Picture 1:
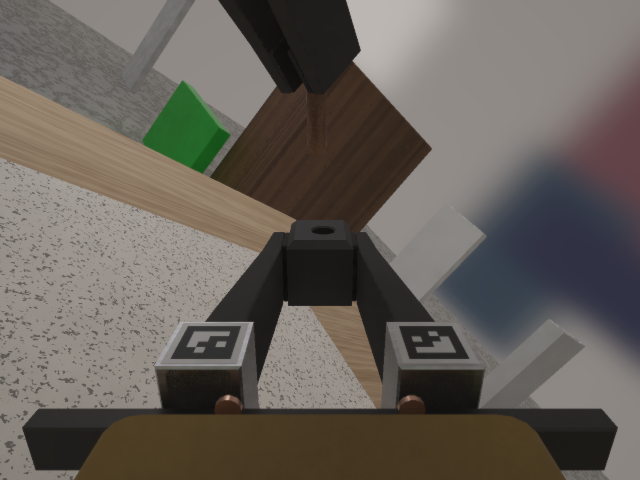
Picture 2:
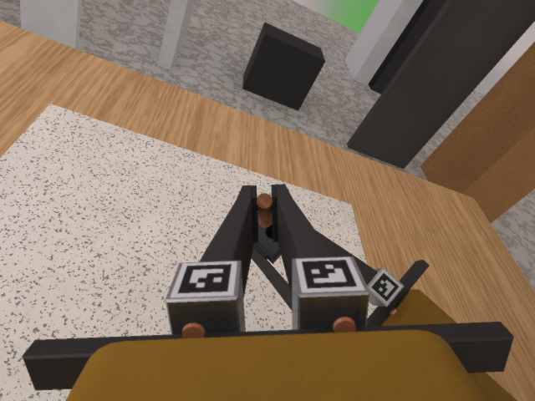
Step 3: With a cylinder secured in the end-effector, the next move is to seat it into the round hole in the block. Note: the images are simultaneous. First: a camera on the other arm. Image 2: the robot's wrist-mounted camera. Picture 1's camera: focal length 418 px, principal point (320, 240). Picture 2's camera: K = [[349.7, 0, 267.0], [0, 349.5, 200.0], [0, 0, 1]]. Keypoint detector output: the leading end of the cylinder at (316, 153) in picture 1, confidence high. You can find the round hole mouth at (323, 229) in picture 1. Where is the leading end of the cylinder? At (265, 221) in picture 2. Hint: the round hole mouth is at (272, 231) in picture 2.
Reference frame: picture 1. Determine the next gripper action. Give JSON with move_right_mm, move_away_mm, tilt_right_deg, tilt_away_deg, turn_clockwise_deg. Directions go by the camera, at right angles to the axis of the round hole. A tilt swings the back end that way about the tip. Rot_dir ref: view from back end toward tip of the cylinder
{"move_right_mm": 2.6, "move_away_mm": -3.9, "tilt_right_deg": -1, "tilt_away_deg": -1, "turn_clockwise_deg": 0}
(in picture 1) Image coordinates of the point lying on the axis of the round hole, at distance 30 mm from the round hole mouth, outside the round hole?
(323, 149)
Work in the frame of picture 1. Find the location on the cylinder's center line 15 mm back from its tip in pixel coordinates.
(316, 109)
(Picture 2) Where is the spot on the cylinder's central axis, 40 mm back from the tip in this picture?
(264, 203)
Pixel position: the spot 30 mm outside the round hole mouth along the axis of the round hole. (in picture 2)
(273, 222)
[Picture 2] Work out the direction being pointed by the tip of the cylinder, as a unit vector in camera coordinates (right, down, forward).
[0.00, 0.27, 0.96]
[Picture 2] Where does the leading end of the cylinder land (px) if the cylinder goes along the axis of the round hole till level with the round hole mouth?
(265, 230)
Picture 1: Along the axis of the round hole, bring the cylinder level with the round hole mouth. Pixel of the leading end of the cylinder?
(316, 226)
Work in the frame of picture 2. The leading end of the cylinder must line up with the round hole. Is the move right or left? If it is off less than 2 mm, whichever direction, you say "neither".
Right
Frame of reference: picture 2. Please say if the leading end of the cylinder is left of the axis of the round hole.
Yes
